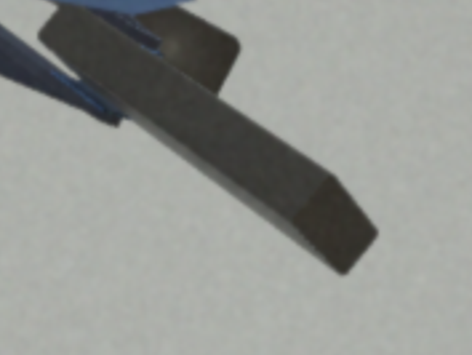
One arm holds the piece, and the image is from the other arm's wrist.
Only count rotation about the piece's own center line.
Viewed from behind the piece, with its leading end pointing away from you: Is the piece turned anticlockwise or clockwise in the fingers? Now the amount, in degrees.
anticlockwise, 18 degrees
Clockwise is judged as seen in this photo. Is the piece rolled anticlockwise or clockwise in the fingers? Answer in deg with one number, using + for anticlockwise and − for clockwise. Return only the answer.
-18
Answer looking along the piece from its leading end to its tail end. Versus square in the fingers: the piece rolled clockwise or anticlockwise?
clockwise
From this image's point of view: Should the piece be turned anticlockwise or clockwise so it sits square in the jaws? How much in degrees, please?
anticlockwise, 18 degrees
